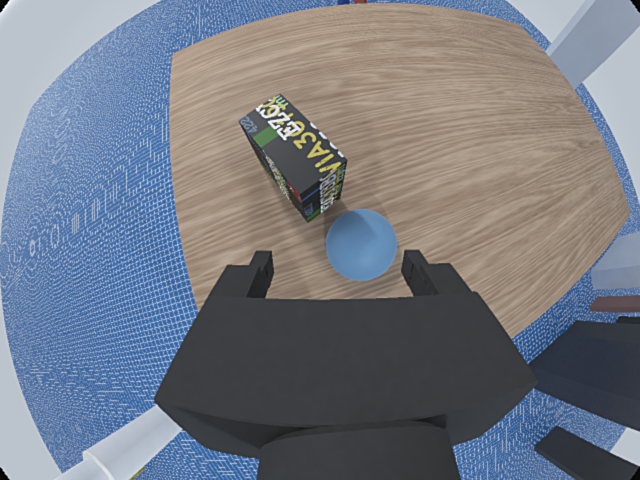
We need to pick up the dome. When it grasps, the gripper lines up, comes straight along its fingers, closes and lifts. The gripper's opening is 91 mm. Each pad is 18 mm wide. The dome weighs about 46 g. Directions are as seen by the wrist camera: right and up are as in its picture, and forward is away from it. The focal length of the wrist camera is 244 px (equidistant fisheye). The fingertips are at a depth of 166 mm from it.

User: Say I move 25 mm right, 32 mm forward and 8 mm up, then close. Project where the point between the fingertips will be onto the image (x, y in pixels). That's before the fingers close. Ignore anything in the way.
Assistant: (365, 248)

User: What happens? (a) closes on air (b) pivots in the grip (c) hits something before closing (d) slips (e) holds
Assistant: d

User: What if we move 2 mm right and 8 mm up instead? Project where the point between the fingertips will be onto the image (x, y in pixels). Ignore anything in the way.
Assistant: (341, 249)
